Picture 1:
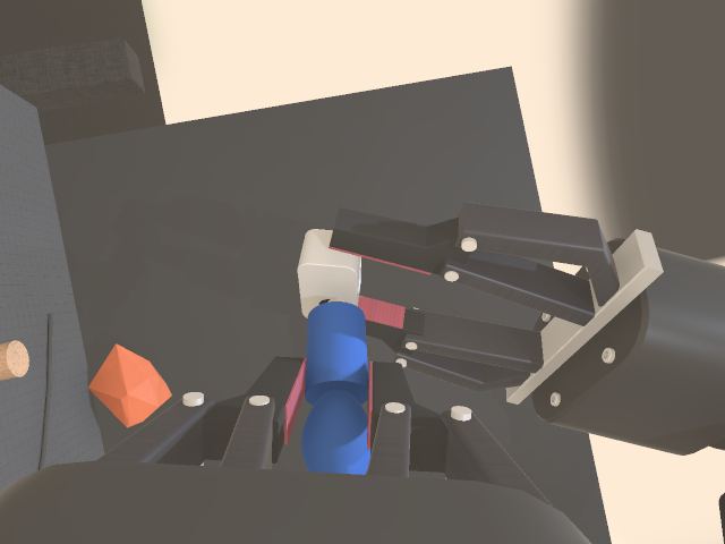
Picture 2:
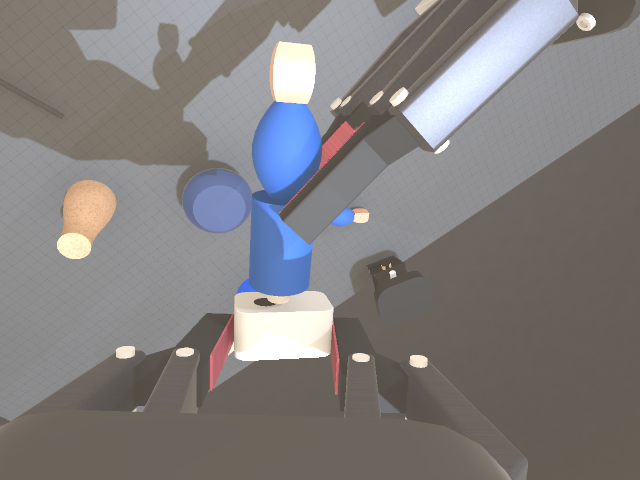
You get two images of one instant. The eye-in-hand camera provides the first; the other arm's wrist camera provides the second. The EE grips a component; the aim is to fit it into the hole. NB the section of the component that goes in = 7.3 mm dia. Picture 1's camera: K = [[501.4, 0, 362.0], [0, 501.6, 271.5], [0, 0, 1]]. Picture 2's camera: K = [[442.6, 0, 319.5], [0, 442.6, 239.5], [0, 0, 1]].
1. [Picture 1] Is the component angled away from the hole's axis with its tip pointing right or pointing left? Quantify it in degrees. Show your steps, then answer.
Tip at (336, 304)
50 mm back along its center line: (337, 447)
If it were straight, that would be at (314, 446)
The difference has a component of 23.0 px right
At about 3.55 px/mm, that's 23.0 / 3.55 = 6.5 mm
Its tail end leans asin(6.5 / 50) = 7° that way, so its tip points left
Answer: Left, 7°
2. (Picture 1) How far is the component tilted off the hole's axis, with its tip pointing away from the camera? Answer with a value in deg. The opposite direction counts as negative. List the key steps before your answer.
If it were straight, the component would be seen about 54° from end-on
It's seen about 53° from end-on
Its tail end leans 54 - 53 = 1° toward the camera, so its tip points away from the camera
Answer: 1
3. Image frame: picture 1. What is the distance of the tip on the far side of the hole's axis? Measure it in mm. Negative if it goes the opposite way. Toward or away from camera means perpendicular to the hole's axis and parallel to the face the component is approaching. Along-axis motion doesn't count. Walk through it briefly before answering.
Picture 1: tip at (336, 304), hole at (329, 306)
Picture 2: tip at (278, 298), hole at (265, 301)
Let g be the gap along the axis, d the offset away from picture 1's camera, and s the offset to the right in picture 1
s ≈ 2.2 mm
In picture 1 it looks -0.8 mm out along the axis: 0.81 g + 0.59 d = -0.8
In picture 2 it looks 4.1 mm across the axis (right is positive): -1.0 d - 0.01 s = 4.1
Solving: g = 2.0 mm, d = -4.1 mm
Answer: -4.1
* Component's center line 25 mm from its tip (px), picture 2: (282, 226)
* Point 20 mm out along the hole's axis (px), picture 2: (267, 243)
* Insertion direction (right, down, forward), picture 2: [-0.05, 0.98, 0.21]
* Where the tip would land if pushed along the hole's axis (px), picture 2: (278, 304)
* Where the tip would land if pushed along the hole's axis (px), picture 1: (337, 300)
